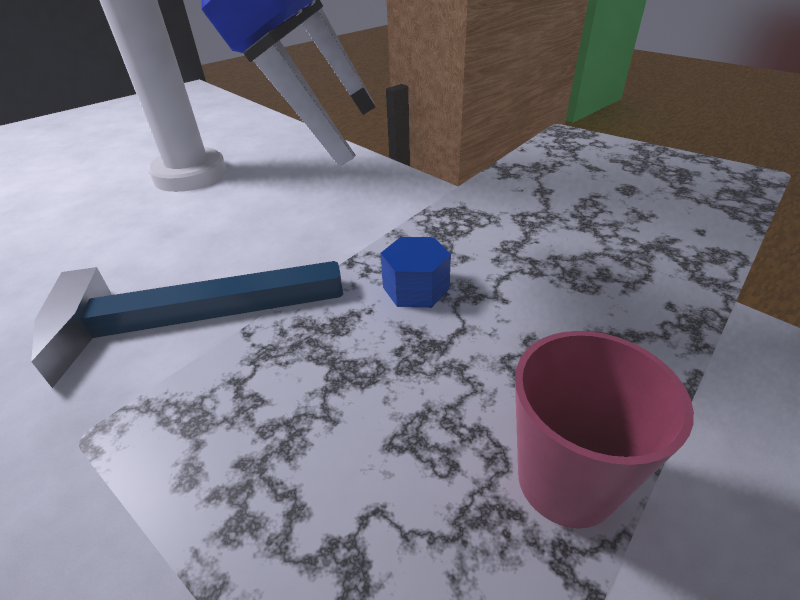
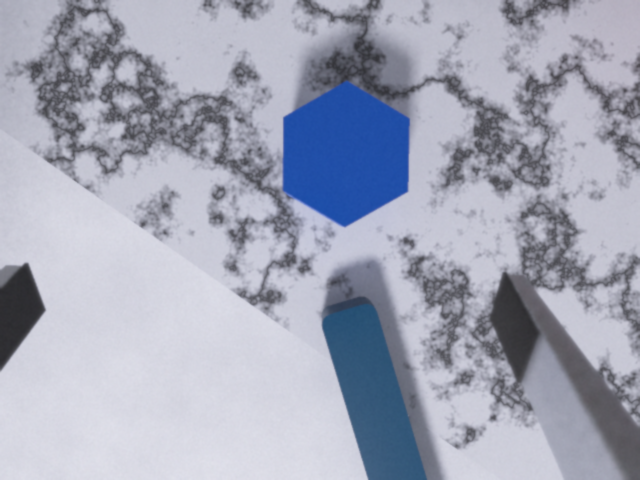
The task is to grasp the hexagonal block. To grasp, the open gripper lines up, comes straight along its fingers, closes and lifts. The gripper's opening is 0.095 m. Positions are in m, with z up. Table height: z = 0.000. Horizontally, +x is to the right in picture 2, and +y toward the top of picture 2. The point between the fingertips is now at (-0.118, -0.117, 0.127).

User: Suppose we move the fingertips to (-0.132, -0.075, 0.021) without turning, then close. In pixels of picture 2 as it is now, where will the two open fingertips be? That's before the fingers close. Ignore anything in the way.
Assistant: (148, 154) and (371, 159)

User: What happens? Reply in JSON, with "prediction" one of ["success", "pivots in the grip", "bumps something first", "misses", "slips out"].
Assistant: {"prediction": "bumps something first"}

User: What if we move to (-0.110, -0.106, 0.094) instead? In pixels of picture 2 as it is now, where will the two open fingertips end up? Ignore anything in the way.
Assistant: (134, 231) and (476, 238)

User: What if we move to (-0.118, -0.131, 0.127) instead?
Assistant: (39, 354) and (494, 363)

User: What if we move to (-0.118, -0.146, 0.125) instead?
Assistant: (46, 420) and (490, 428)

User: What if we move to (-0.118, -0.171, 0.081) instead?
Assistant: (130, 439) and (436, 444)
